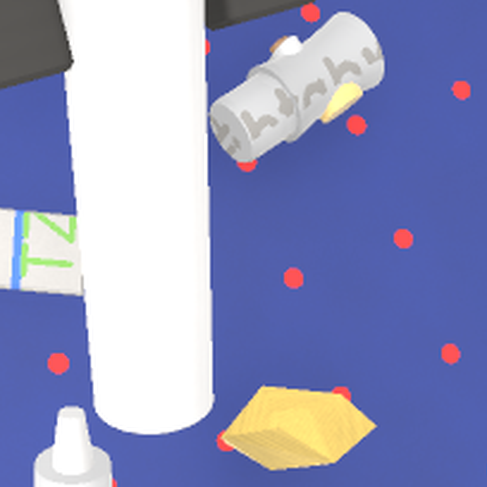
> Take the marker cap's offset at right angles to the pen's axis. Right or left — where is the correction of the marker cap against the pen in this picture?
Left

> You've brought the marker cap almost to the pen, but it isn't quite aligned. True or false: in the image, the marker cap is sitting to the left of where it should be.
False

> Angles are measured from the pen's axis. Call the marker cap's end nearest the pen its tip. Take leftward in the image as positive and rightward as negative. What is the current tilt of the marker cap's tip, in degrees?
-4°

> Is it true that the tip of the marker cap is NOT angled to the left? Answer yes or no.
yes

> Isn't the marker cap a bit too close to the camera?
Yes

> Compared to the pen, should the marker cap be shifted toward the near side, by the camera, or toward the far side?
Toward the far side, 1.3 mm.

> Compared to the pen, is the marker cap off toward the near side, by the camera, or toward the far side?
Toward the near side, 1.3 mm.
